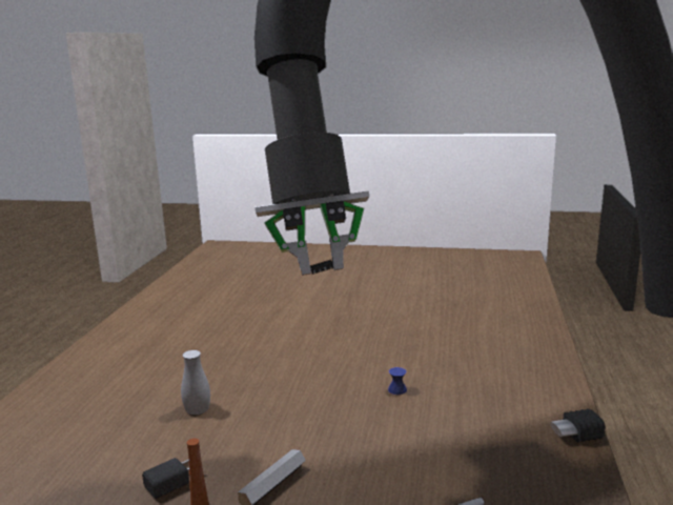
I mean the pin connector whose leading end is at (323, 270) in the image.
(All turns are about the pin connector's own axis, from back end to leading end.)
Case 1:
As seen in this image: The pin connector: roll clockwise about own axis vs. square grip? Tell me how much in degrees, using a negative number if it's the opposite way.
-8
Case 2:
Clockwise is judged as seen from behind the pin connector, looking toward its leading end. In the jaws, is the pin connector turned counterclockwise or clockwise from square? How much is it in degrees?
8° clockwise
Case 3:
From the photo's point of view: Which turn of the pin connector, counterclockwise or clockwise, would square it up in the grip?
clockwise
